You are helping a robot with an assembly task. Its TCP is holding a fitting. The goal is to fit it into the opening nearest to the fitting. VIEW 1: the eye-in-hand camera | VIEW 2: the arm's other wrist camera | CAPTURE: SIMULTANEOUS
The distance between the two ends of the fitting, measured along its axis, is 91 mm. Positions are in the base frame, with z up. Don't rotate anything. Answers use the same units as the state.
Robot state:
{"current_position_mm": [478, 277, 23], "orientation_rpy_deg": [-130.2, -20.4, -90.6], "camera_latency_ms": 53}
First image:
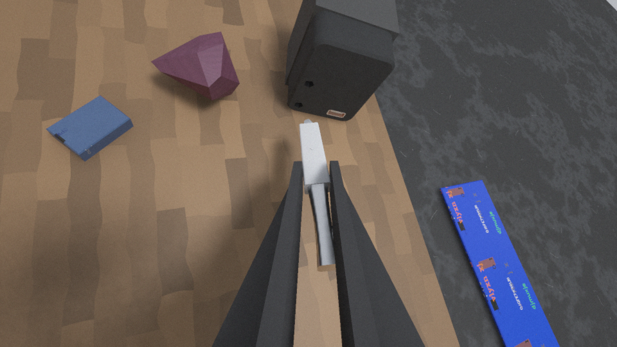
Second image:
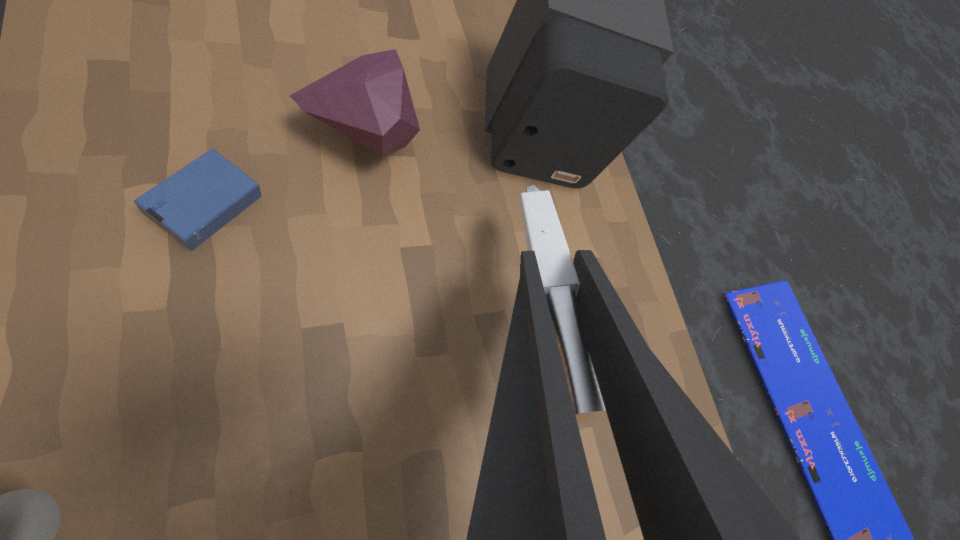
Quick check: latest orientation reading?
[-130.2, -20.4, -90.6]

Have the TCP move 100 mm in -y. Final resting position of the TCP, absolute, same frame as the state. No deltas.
[478, 177, 23]
